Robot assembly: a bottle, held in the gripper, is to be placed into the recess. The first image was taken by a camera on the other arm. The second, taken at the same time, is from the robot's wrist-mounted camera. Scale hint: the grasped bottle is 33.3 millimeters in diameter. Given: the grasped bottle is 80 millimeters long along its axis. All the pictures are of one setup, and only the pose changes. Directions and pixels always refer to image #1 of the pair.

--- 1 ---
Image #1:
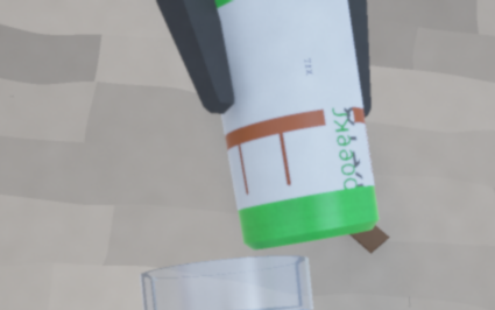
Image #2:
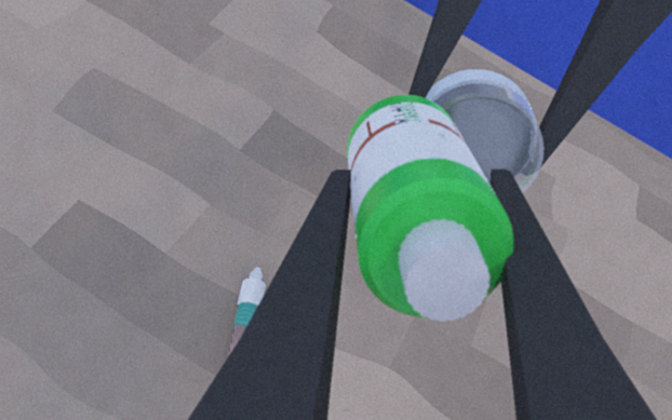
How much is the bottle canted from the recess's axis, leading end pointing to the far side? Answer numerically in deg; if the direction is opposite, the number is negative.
7

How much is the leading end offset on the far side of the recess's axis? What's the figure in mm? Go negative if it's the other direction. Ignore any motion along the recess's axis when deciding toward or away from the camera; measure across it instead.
9.6

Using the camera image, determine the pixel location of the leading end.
(311, 239)

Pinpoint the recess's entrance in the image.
(224, 267)

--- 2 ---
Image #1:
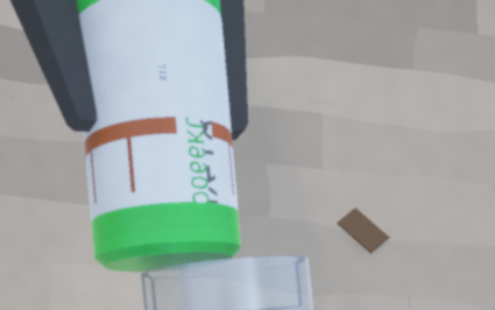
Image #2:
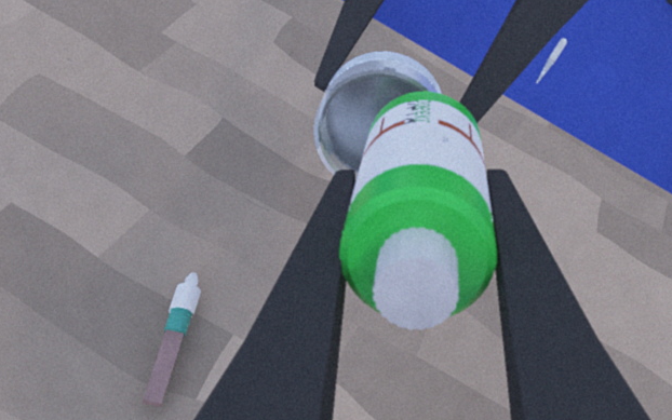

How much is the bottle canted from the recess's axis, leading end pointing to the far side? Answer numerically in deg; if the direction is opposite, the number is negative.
-2

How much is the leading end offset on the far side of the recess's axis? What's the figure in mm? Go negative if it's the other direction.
-4.8

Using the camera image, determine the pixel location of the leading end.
(169, 262)

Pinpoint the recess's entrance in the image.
(224, 267)
